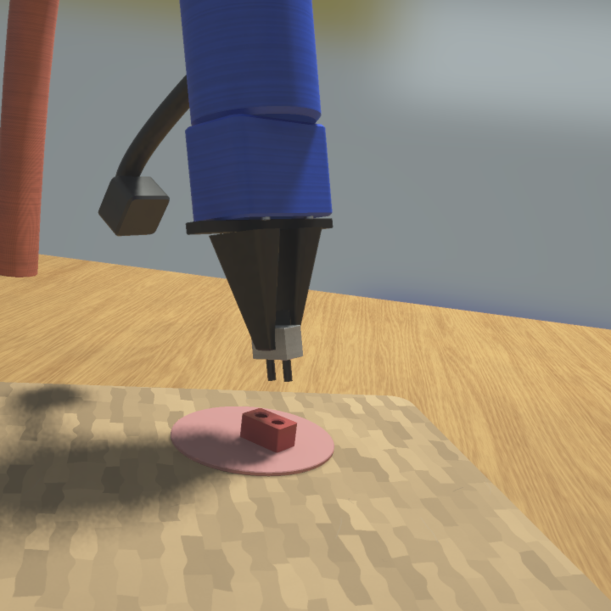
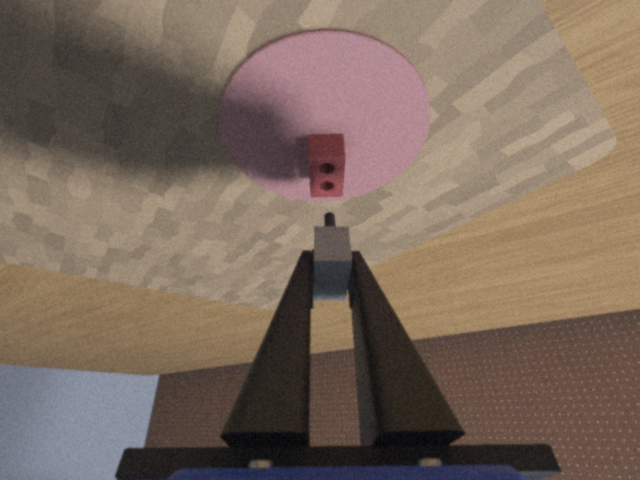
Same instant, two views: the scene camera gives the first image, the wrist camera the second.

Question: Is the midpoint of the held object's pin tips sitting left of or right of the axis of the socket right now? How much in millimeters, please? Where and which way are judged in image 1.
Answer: right, 3.4 mm

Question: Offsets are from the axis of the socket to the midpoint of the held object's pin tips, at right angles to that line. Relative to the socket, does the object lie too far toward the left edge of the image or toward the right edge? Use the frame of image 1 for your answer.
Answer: It lies too far toward the right edge.

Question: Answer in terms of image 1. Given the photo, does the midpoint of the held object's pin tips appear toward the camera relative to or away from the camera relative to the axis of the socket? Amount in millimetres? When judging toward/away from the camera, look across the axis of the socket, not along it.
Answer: toward, 2.5 mm

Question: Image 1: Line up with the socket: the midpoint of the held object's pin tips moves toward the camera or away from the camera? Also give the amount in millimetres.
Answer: away, 2.5 mm

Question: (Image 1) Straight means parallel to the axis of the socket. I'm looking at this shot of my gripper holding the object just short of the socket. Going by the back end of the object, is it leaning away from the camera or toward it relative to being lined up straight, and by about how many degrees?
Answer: Away from the camera, 9°

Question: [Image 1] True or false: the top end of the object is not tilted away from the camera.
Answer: False

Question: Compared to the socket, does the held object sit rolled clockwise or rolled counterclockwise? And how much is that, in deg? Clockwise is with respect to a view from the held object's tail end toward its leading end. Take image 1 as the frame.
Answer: clockwise, 2°

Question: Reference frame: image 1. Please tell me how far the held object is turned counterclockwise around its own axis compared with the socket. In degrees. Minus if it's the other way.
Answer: -2

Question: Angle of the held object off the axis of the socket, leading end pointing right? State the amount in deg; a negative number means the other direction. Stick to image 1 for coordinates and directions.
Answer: 11

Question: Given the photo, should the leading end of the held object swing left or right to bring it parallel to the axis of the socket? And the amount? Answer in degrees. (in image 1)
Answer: left, 11°

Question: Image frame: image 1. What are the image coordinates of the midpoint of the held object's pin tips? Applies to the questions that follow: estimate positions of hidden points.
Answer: (280, 380)

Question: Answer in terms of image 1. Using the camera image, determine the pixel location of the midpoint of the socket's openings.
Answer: (269, 418)

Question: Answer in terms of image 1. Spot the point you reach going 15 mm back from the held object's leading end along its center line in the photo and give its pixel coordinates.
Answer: (277, 353)

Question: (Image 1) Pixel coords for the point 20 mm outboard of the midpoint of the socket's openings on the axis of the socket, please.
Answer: (273, 383)

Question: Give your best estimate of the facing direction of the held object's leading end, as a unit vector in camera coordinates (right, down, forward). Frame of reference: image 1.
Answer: [0.09, 0.99, 0.06]

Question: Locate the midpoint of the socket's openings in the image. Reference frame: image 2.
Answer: (326, 178)

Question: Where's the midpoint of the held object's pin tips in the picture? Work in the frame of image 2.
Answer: (328, 226)

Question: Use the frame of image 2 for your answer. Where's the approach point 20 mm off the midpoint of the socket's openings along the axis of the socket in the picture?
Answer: (328, 215)

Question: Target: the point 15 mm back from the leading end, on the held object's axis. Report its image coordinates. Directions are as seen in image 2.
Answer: (330, 252)

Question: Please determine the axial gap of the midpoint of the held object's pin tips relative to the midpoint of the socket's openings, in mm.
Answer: 23.1 mm

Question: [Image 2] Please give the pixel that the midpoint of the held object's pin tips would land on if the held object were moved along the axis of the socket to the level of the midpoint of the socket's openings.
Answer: (327, 184)

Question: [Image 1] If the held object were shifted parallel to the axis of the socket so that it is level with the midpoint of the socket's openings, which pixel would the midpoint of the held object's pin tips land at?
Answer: (275, 420)

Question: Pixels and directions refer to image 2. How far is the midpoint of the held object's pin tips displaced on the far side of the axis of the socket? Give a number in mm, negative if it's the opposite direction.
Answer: 4.2

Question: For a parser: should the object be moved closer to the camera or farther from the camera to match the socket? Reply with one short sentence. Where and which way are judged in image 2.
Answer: It should be moved closer to the camera.
